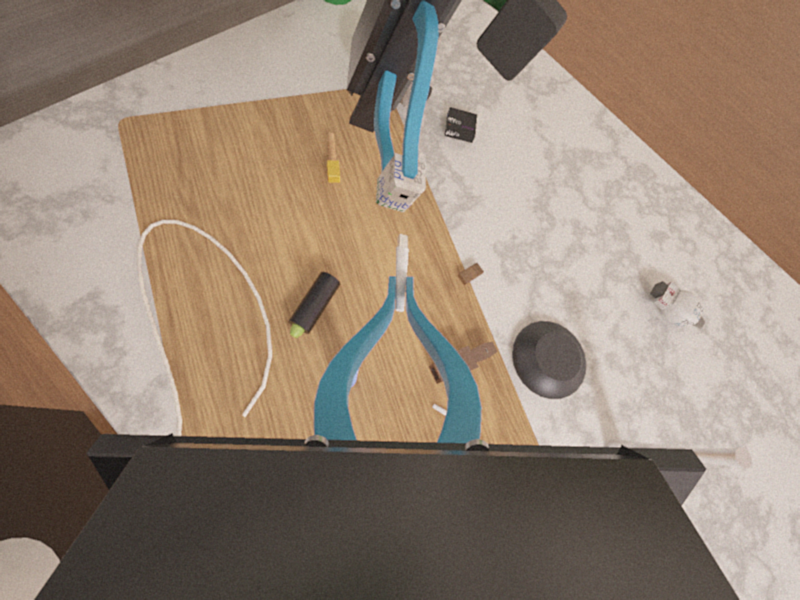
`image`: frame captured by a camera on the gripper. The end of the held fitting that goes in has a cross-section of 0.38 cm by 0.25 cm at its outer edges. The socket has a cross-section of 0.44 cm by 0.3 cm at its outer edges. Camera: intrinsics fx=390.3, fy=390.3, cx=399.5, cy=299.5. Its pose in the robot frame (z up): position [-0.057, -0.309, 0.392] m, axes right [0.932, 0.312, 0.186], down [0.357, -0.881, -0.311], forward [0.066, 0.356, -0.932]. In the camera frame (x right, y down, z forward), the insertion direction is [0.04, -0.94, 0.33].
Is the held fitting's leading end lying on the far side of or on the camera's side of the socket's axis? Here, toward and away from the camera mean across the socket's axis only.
Far side

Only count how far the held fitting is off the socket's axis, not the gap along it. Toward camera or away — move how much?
2 mm toward the camera.

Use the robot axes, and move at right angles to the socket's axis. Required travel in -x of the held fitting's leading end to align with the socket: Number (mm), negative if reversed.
0

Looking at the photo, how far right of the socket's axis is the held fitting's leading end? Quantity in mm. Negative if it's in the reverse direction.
0

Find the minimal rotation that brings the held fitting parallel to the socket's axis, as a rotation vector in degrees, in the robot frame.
[0, 0, 0]

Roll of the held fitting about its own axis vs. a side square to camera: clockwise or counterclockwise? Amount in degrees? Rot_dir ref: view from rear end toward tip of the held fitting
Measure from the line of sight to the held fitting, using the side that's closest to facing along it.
Hard to tell from this view: probably between 68.0° clockwise and 19.0° clockwise. I'd look again from closer, or from another side.

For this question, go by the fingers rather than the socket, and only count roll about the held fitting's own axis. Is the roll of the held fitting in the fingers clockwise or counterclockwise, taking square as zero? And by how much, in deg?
Can't tell exactly from this view: somewhere between 55.0° clockwise and 6.0° clockwise. A closer look or another angle would help.

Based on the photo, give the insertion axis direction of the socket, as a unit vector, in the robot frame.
[-0.28, 0.96, -0.01]

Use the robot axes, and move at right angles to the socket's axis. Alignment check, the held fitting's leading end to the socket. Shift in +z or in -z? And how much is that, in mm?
2 mm +z

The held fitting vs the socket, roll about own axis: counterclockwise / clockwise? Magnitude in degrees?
Can't tell exactly from this view: somewhere between 37.0° clockwise and 12.0° counterclockwise. I'd look again from closer, or from another side.

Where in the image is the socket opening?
(403, 196)

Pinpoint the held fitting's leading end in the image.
(402, 236)

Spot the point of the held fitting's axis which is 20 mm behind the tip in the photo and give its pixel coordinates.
(401, 276)

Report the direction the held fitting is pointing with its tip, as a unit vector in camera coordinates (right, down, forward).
[0.04, -0.94, 0.34]

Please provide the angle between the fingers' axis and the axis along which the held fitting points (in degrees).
39.1

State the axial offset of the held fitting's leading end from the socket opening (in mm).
20

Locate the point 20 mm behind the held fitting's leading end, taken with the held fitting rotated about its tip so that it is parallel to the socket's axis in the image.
(401, 276)

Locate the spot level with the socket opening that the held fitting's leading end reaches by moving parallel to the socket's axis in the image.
(404, 198)
